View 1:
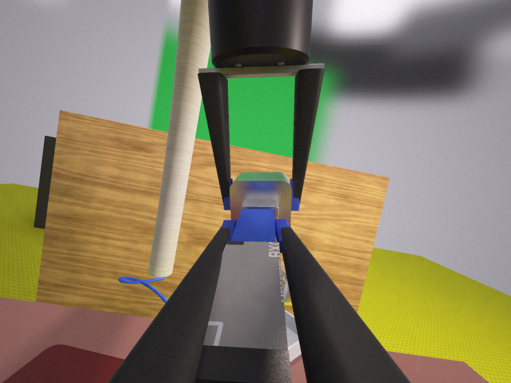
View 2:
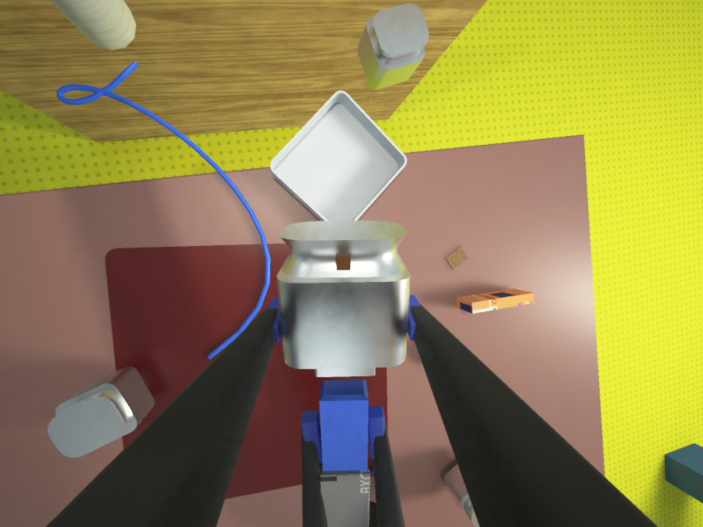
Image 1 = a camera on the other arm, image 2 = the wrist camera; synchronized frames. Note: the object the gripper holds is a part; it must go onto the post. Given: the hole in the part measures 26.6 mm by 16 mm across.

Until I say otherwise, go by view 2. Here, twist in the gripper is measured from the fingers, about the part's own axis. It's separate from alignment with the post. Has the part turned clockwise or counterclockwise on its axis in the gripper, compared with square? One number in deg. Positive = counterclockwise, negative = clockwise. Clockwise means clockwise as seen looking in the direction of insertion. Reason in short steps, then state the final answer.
Across its leading end, its midline runs from x=316, y=364 to x=373, y=363
Square in the fingers, that would run from x=316, y=364 to x=373, y=363
So it's rolled about 0°
=> 0
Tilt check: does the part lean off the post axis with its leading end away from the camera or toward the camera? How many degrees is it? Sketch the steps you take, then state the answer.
Leading end at x=345, y=364
50 mm back along its center line: x=343, y=280
If it were straight, that would be at x=343, y=280
The difference has a component of 0.1 px away from the camera
At about 0.72 px/mm, that's 0.1 / 0.72 = 0.1 mm
Its back end leans asin(0.1 / 50) = 0° that way
=> 0 deg
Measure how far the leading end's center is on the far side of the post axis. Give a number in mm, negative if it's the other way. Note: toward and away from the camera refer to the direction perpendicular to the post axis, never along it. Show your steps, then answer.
View 2: leading end at x=345, y=364, post at x=343, y=387
View 1: leading end at x=259, y=217, post at x=257, y=217
Let g be the gap along the axis, d the offset away from view 2's camera, and s the offset to the right in view 2
s ≈ 0.9 mm
In view 2 it looks 11.9 mm out along the axis: 0.76 g + 0.65 d = 11.9
In view 1 it looks -0.6 mm out along the axis: 0.4 g - 0.91 d + 0.11 s = -0.6
Solving: g = 10.9 mm, d = 5.6 mm
=> 5.6
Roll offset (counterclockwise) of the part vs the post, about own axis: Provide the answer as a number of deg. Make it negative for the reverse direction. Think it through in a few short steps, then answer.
Across its leading end, its midline runs from x=316, y=364 to x=373, y=363
Matched to the post, that would run from x=316, y=364 to x=373, y=363
So it's rolled about 0°
=> 0
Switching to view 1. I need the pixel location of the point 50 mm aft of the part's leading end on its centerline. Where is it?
x=261, y=199
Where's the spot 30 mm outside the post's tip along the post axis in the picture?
x=259, y=204
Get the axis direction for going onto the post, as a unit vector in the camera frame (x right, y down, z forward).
[-0.07, 0.30, -0.95]
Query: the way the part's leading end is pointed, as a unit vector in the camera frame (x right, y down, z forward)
[-0.07, 0.29, -0.95]
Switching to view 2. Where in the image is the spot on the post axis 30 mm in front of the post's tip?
x=343, y=340
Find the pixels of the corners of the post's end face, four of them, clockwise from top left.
x=324, y=380, x=363, y=379, x=364, y=394, x=323, y=395
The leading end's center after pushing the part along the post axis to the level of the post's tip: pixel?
x=345, y=380
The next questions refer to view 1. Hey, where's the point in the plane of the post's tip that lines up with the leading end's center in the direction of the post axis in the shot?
x=259, y=223
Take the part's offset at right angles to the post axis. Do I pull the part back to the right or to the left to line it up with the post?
left
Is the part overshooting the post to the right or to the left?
right
